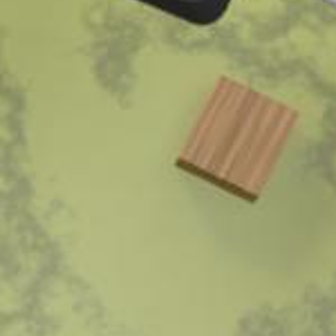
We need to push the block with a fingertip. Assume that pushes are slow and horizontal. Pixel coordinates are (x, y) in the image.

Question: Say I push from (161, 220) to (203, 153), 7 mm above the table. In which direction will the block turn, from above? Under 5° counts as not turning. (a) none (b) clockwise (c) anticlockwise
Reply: b
